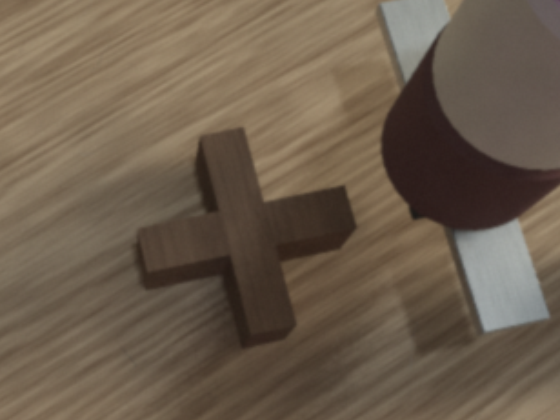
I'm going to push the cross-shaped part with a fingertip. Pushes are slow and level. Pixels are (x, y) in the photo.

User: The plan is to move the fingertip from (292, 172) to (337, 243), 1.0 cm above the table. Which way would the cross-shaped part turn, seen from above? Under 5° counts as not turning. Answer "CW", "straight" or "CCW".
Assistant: CW
